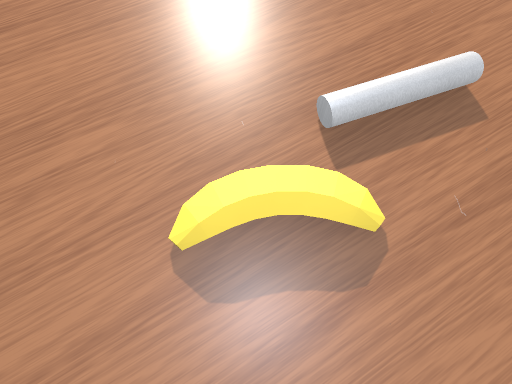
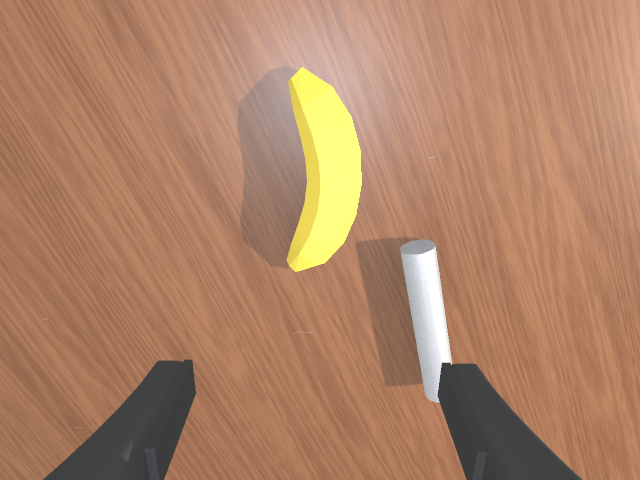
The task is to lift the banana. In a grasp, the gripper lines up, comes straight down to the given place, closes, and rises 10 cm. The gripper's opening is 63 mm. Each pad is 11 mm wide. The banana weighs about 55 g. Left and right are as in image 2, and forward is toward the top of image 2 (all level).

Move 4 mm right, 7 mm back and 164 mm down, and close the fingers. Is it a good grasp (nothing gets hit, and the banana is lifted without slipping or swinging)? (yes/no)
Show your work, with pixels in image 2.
Open fingertips: [273, 207] and [378, 208]
Their height above the table: 7 mm
Way in: clear.
The fingers overlap it by 20 mm from their tips.
Width at the pads: 33 mm
Once gripped, the pads press on it about 10° from head-on.
Weight: about 55 g
Center of mass: [325, 182], 17 mm horizontally from the middle of where it's gripped
The pads can hold that.
Answer: yes
